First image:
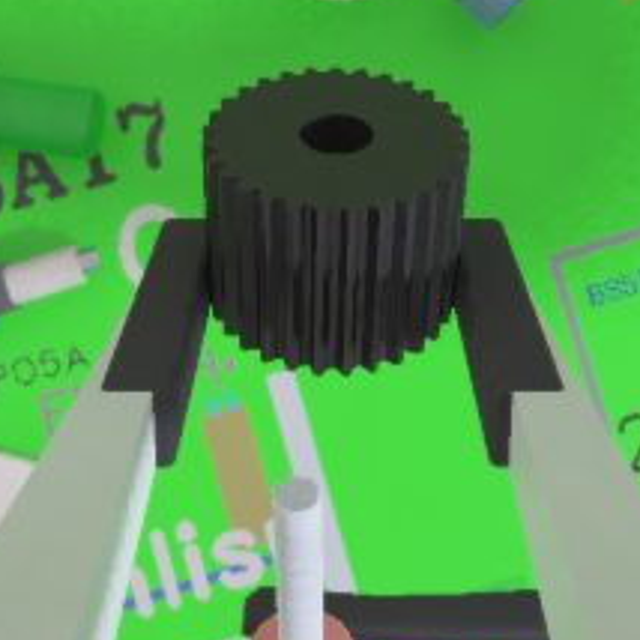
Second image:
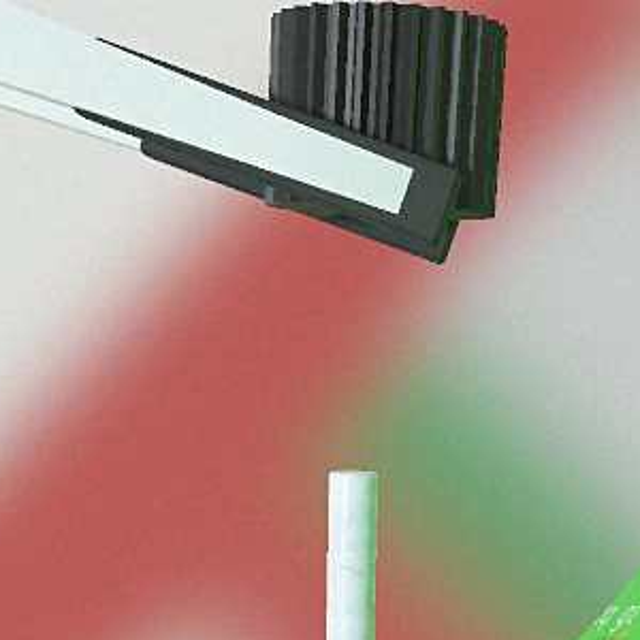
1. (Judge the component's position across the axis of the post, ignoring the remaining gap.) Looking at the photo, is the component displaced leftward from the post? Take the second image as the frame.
No
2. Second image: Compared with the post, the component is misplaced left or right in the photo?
Right
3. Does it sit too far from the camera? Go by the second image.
No.
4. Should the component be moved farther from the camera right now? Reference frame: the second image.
Yes
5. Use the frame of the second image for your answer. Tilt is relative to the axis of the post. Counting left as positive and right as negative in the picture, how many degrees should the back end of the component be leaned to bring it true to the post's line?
1.6°
